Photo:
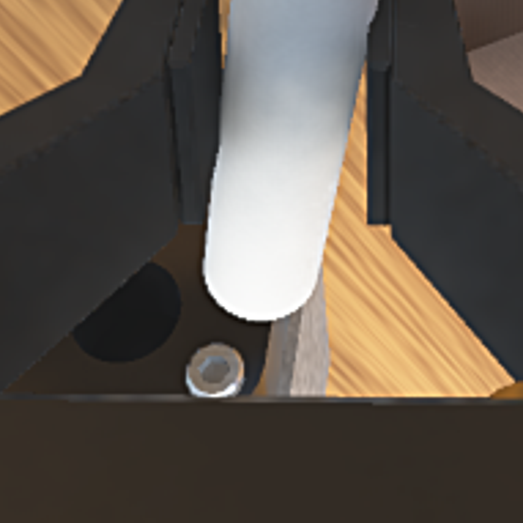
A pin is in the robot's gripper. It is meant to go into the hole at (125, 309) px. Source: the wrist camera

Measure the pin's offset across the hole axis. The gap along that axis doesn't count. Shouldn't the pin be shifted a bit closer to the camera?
No

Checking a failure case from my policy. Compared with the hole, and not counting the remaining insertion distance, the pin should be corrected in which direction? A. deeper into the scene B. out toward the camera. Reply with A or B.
A

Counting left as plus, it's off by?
-15.8 mm

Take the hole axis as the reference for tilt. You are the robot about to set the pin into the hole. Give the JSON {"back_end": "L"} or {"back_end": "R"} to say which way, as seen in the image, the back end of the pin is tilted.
{"back_end": "R"}
